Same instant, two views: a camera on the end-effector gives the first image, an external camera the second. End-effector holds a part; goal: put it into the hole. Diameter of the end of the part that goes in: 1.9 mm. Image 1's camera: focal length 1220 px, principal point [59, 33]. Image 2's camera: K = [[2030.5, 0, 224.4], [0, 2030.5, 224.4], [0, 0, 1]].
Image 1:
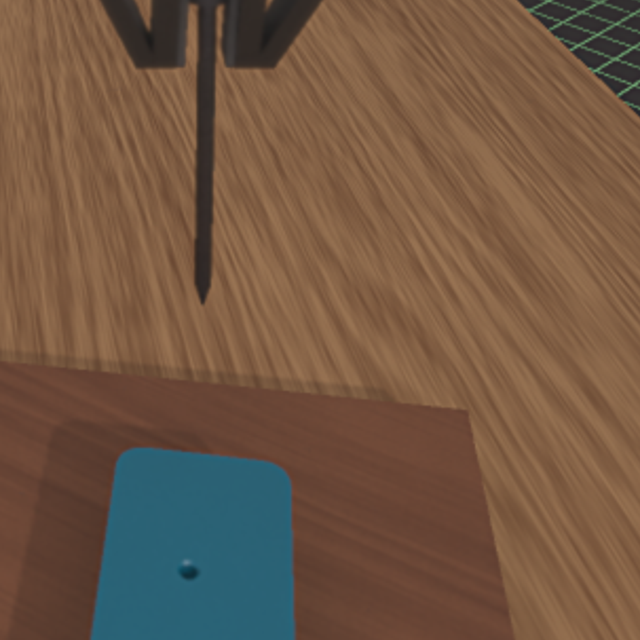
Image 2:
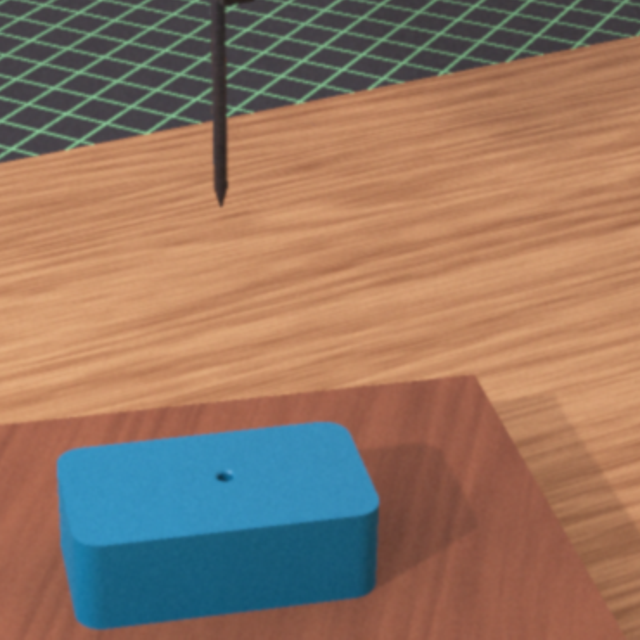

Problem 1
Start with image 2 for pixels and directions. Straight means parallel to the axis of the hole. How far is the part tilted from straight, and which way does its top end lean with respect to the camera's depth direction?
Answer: 2 degrees, top end away from the camera

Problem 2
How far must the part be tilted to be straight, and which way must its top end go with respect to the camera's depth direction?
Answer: 2 degrees, top end toward the camera
